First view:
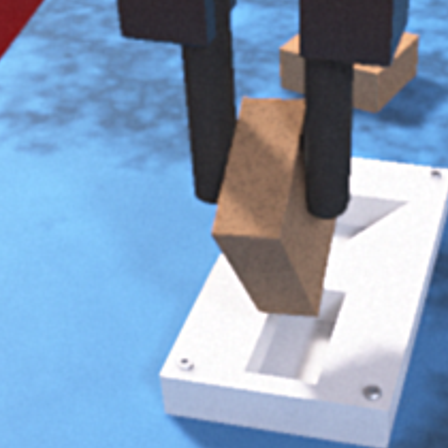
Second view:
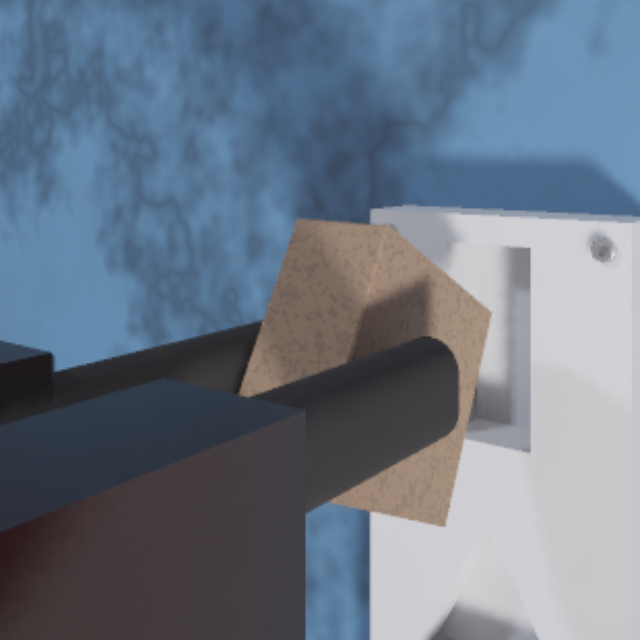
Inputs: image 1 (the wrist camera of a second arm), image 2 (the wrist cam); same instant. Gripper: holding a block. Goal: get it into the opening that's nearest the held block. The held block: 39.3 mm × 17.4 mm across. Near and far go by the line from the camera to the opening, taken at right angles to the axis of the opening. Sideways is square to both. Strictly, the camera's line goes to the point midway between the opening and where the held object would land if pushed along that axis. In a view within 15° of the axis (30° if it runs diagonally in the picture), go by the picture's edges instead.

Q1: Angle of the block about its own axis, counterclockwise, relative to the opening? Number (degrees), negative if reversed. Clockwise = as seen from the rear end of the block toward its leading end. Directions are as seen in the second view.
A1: 0
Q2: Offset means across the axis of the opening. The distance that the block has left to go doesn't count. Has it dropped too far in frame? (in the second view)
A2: Yes
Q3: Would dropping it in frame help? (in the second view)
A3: No
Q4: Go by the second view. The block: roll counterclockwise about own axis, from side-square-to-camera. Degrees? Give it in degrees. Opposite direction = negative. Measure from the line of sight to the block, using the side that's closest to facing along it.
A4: 13
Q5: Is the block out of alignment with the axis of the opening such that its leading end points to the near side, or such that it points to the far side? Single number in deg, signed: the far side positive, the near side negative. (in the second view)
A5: 19
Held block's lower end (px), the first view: (301, 252)
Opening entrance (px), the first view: (297, 330)
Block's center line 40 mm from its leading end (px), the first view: (265, 176)
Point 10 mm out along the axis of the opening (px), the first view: (297, 303)
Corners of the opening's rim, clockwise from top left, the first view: (280, 281), (347, 291), (316, 383), (242, 372)
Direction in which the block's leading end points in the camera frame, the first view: [0.18, 0.34, 0.92]
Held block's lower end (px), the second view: (429, 407)
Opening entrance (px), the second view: (487, 344)
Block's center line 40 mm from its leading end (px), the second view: (321, 353)
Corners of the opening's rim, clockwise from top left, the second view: (446, 241), (530, 247), (530, 453), (446, 434)
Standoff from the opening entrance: 22.4 mm
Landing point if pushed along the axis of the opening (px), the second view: (489, 378)
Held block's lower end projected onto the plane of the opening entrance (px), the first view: (301, 314)
